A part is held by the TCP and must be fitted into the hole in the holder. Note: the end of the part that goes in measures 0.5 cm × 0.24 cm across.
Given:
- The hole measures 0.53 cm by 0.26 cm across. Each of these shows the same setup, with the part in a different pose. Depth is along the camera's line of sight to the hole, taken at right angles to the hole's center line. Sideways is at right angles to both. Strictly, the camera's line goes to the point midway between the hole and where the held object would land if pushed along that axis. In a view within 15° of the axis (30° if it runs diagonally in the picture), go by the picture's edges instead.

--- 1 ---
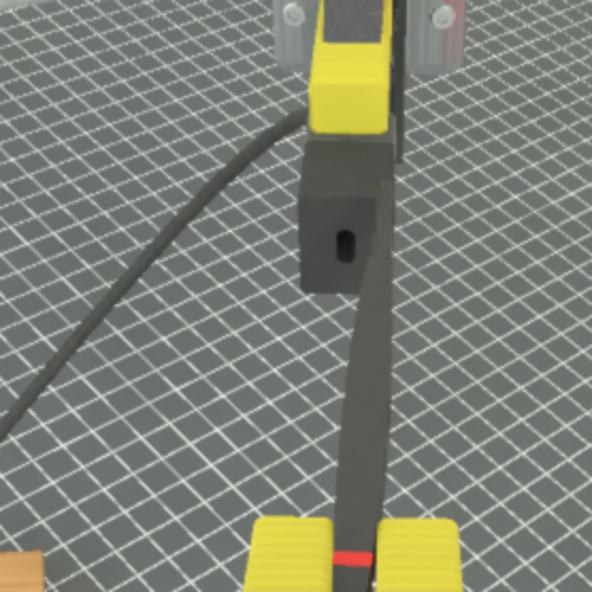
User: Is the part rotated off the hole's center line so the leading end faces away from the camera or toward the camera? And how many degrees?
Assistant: 7.9 degrees toward
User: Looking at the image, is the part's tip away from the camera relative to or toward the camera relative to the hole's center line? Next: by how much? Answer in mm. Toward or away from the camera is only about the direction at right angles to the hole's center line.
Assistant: 10 mm toward
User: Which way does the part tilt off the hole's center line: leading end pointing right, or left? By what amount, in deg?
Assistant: 1.7 degrees right
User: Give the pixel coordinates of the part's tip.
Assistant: [387, 196]
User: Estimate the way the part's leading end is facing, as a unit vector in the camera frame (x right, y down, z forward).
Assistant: [0.06, -0.76, 0.64]

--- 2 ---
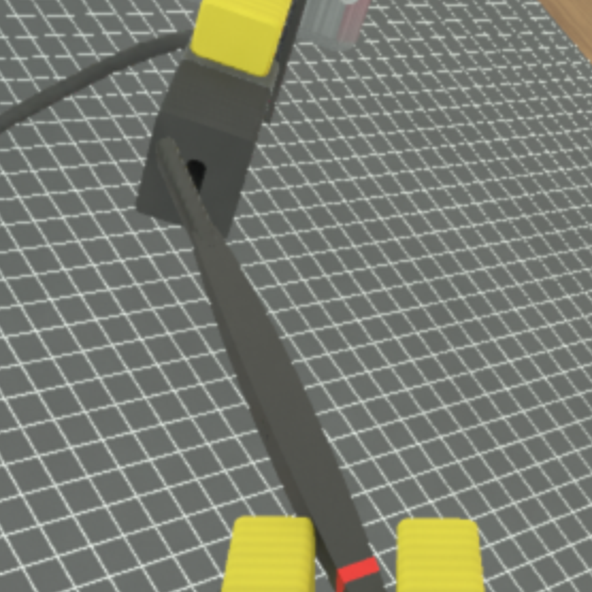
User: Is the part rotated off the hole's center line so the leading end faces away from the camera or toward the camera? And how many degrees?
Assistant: 8.6 degrees toward
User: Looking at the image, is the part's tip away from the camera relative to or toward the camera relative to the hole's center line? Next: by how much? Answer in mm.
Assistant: 7 mm toward
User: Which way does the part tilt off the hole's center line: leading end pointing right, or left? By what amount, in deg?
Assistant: 33.4 degrees left
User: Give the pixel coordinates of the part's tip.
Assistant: [165, 152]
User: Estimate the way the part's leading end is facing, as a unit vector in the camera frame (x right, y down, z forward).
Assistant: [-0.39, -0.82, 0.43]

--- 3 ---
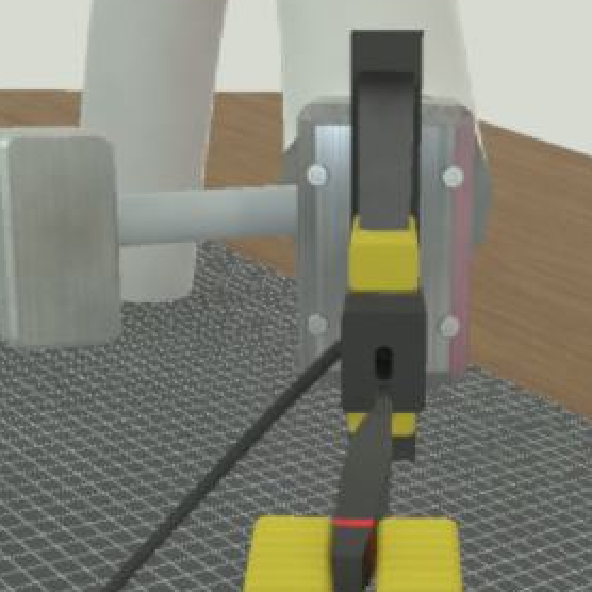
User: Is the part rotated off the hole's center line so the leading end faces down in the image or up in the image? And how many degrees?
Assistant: 0.0 degrees
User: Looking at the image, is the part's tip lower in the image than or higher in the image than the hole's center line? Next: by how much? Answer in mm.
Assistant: 3 mm lower
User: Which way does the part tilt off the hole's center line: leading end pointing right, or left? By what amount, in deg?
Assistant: 3.0 degrees right
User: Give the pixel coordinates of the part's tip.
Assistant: [385, 400]
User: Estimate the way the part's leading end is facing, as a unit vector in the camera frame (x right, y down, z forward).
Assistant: [0.06, -0.30, 0.95]

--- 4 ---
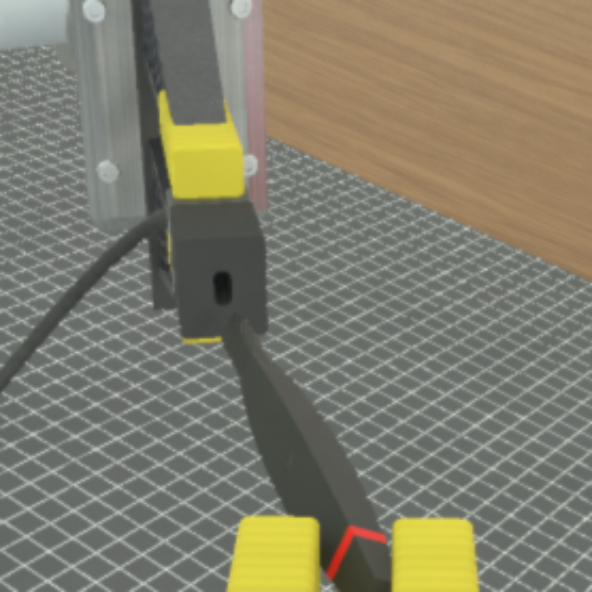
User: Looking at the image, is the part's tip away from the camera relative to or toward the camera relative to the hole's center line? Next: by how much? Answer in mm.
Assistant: 1 mm away
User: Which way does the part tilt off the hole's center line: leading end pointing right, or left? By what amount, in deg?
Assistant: 6.2 degrees left
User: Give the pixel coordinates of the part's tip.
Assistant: [233, 329]
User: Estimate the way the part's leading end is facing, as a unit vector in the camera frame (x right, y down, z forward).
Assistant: [-0.29, -0.47, 0.83]

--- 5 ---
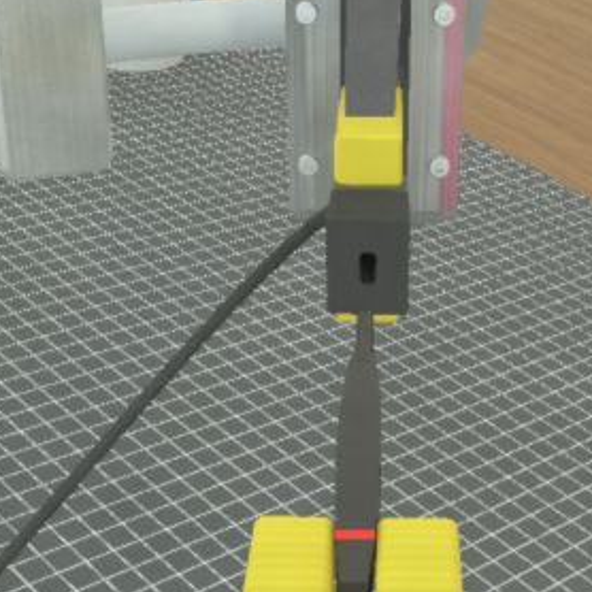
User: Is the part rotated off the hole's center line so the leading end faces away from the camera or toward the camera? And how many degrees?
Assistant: 0.0 degrees
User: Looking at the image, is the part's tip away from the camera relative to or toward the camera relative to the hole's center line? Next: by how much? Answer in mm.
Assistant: 0 mm
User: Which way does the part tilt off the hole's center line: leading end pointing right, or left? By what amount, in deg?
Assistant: 0.0 degrees
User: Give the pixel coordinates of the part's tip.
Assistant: [365, 326]
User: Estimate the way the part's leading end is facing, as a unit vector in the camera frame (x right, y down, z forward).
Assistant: [0.01, -0.48, 0.88]

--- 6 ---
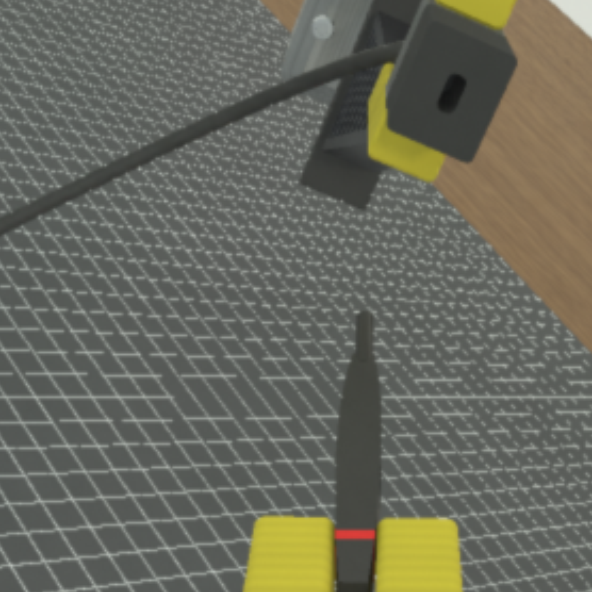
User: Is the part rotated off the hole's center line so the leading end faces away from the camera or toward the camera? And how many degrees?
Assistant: 1.9 degrees toward
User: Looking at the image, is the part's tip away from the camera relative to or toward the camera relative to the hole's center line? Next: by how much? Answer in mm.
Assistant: 30 mm away
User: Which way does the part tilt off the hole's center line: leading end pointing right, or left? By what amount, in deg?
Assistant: 0.9 degrees right
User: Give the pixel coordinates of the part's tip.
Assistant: [365, 326]
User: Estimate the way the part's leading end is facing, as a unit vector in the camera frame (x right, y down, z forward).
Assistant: [0.01, -0.48, 0.88]

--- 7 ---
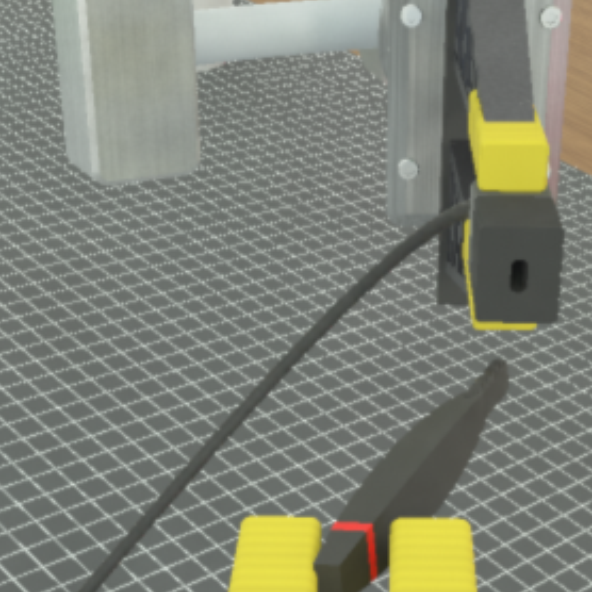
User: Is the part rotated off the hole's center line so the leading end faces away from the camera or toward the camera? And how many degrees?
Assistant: 10.4 degrees away
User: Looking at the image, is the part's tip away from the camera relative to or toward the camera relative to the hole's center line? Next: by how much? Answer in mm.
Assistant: 5 mm away
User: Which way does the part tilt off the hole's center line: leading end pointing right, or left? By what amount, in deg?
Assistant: 16.3 degrees right
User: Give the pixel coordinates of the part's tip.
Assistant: [500, 375]
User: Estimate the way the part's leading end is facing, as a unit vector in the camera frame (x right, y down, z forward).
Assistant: [0.32, -0.36, 0.88]

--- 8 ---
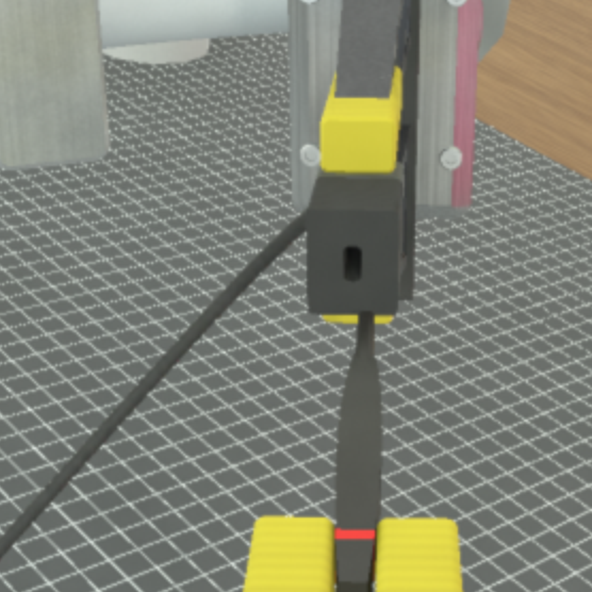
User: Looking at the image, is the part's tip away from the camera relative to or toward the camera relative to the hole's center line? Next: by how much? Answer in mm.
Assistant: 8 mm away
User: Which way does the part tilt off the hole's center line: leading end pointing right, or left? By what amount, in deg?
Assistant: 1.6 degrees left
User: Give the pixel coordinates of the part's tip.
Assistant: [366, 326]
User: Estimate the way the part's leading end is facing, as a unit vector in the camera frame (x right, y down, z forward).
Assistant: [0.01, -0.48, 0.88]
